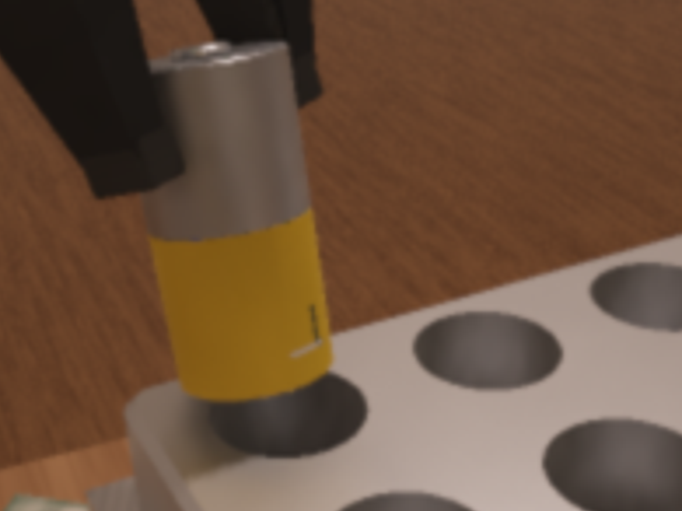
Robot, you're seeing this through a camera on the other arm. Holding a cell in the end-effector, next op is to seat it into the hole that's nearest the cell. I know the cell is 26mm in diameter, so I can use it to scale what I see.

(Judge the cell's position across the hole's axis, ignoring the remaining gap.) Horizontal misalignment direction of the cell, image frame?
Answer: left
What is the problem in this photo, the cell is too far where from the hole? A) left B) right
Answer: A
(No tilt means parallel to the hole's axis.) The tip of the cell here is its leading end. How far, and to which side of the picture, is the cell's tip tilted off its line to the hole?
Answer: 6° to the right
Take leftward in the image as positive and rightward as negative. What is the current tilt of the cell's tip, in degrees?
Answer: -6°
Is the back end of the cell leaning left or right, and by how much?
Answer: Left, 6°
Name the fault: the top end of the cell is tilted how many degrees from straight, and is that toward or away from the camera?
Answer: 13 degrees away from the camera
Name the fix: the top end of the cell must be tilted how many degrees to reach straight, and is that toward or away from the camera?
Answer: 13 degrees toward the camera
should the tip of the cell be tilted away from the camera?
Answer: yes
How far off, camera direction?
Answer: 4.3 mm too far from the camera.
